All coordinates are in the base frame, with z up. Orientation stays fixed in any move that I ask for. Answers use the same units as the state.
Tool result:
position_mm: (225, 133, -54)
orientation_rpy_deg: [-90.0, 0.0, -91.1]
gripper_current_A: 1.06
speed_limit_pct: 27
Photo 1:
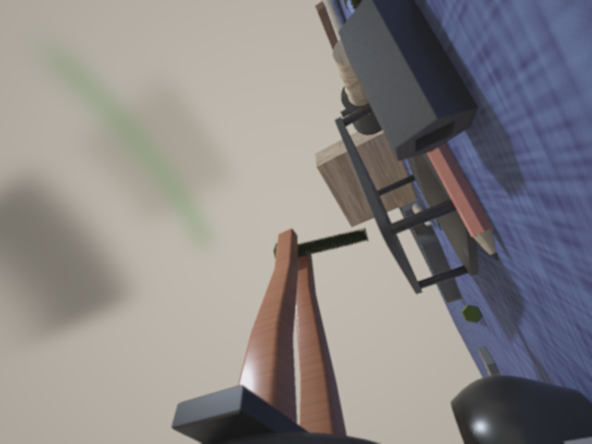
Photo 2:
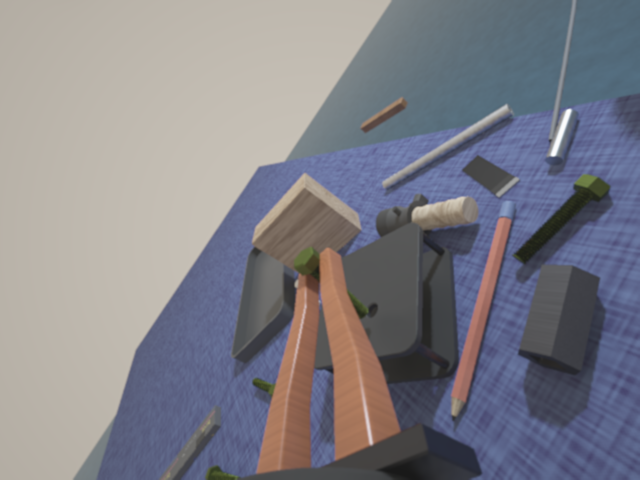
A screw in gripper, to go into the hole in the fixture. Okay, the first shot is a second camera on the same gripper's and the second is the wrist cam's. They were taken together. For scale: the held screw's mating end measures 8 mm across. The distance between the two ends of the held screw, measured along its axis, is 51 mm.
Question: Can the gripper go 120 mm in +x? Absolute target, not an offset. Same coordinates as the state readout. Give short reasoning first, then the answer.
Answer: Now at (225, 133, -54)
Move by (120, 0, 0)
x: 225 + 120 = 345
y: 133 + 0 = 133
z: -54 + 0 = -54
Final answer: (345, 133, -54)
